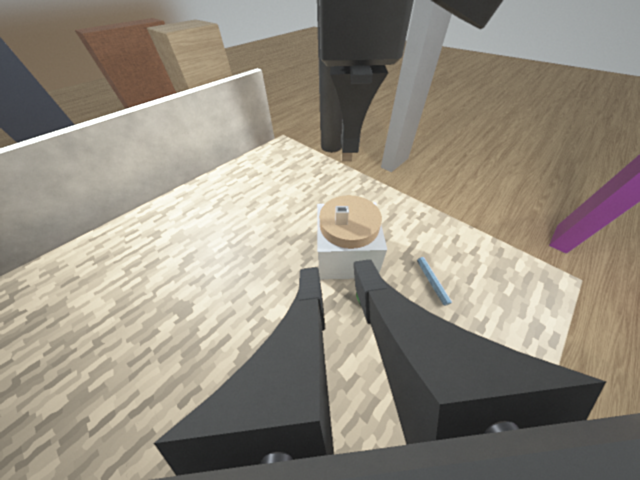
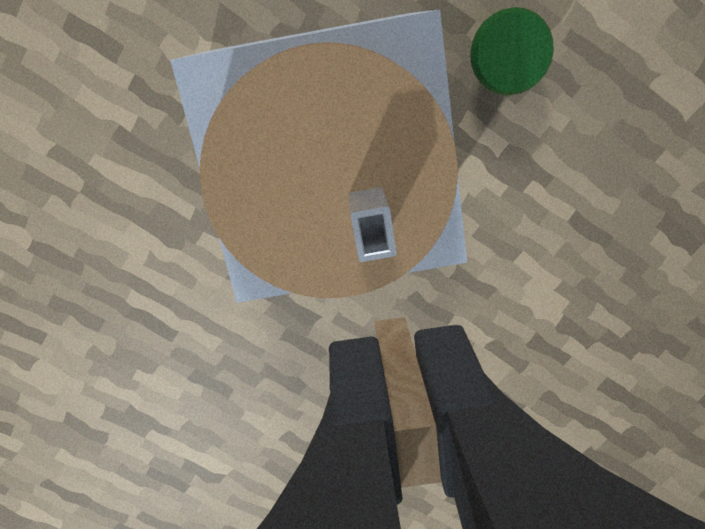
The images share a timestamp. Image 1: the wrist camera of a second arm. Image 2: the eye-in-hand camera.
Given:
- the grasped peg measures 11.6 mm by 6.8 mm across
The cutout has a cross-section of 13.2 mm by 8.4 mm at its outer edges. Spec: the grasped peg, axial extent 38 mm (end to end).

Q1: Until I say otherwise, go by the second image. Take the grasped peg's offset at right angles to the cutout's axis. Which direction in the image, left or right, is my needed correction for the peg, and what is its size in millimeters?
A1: Right, 1.3 mm

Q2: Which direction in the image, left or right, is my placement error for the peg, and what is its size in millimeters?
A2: Left, 1.3 mm

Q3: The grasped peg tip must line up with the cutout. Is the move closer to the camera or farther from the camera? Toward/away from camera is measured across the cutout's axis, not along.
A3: farther

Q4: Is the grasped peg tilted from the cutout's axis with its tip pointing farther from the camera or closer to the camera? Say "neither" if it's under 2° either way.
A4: neither
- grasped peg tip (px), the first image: (346,159)
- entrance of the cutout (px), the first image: (342,209)
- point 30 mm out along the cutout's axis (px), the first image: (343,192)
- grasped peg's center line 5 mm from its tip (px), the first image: (346,155)
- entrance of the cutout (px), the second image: (374,234)
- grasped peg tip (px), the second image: (392,342)
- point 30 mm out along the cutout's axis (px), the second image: (381,267)
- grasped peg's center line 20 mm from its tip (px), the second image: (403,393)
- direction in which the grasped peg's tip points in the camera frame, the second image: [-0.05, -0.38, 0.92]
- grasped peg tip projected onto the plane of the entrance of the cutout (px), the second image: (369,231)
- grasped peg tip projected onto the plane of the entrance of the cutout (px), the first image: (343,208)

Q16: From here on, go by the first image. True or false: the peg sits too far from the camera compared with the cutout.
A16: True
